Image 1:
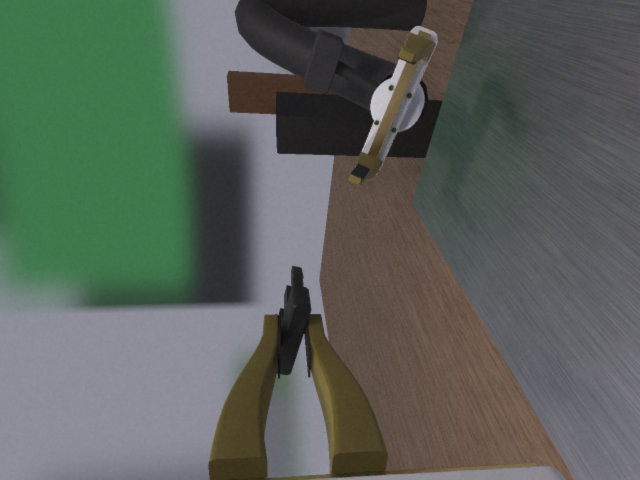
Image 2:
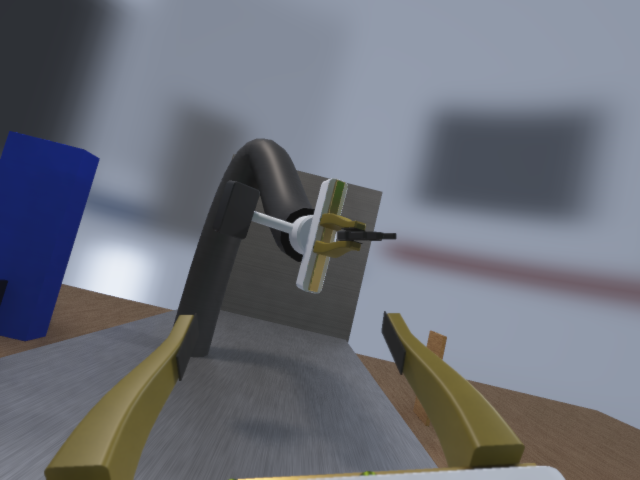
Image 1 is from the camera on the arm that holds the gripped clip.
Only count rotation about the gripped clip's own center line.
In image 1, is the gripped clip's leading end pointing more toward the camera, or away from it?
Away
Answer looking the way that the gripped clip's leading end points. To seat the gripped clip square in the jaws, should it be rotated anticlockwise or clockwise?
Anticlockwise
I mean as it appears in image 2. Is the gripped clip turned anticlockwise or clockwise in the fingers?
Anticlockwise
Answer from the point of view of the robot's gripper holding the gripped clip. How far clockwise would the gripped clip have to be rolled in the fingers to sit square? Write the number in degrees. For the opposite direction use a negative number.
-13.5
